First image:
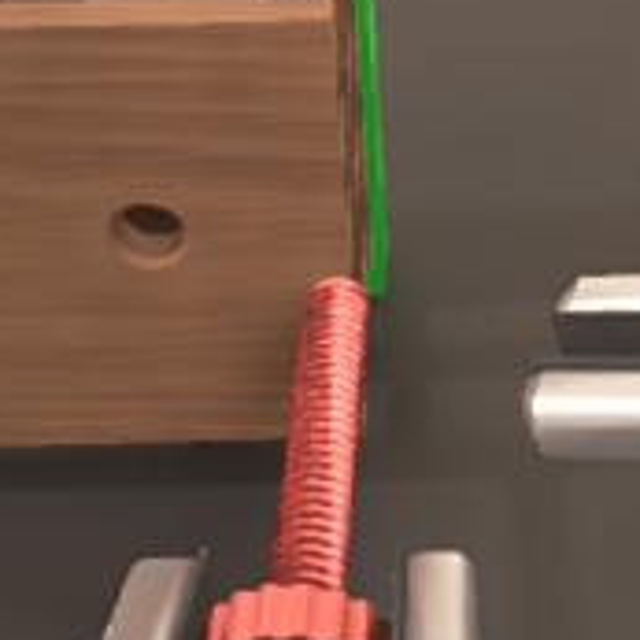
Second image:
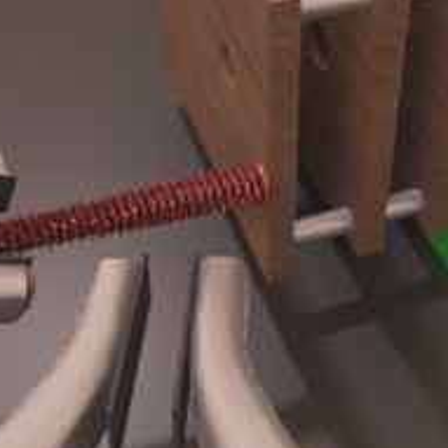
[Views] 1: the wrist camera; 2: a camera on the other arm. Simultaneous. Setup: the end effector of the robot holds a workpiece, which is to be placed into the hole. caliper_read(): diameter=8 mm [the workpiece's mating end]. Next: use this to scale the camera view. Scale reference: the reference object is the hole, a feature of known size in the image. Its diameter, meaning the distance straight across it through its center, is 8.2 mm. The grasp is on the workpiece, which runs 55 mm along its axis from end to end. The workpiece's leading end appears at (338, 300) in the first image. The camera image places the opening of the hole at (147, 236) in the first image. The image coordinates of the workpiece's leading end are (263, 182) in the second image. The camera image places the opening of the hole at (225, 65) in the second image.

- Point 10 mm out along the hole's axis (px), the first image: (134, 292)
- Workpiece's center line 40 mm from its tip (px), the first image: (309, 561)
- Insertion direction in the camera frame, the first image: [-0.02, -0.65, 0.76]
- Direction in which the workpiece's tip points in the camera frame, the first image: [0.01, -0.64, 0.77]
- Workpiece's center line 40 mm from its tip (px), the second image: (36, 231)
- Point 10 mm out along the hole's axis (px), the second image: (174, 76)
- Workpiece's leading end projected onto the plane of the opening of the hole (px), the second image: (265, 181)
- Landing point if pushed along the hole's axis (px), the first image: (338, 298)

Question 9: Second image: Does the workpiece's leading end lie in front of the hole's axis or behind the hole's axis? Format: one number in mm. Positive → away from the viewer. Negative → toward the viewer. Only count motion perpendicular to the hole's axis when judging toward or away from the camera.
-9.3

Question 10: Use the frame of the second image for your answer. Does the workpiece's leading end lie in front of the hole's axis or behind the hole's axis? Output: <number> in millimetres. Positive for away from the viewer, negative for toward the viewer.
-9.3

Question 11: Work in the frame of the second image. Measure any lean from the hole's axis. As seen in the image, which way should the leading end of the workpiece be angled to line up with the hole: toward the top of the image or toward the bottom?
top

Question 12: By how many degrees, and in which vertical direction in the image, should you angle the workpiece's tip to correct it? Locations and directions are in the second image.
2° up

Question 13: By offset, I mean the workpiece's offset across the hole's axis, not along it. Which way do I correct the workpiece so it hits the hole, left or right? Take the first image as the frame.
left
